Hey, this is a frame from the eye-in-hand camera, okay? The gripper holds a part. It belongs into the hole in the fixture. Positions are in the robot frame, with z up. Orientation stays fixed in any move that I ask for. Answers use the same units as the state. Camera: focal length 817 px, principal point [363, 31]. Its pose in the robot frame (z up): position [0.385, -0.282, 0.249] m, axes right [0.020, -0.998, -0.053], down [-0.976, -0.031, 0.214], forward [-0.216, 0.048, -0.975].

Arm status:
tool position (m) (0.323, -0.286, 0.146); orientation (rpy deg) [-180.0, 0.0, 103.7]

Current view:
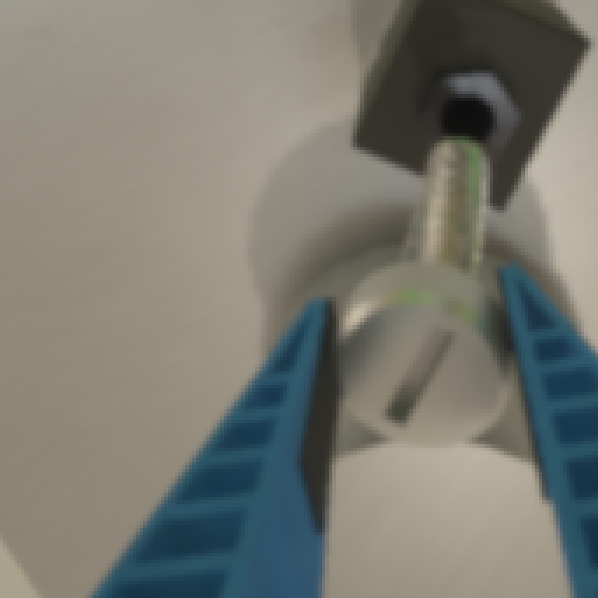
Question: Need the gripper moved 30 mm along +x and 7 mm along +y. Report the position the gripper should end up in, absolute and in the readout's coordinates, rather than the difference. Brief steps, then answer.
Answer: Now at (0.323, -0.286, 0.146)
Move by (0.030, 0.007, 0.000)
x: 0.323 + 0.030 = 0.353
y: -0.286 + 0.007 = -0.279
z: 0.146 + 0.000 = 0.146
=> (0.353, -0.279, 0.146)
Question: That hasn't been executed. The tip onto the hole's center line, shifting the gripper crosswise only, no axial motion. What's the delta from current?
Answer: (0.004, -0.003, 0.000)
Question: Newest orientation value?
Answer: [-180.0, 0.0, 103.7]
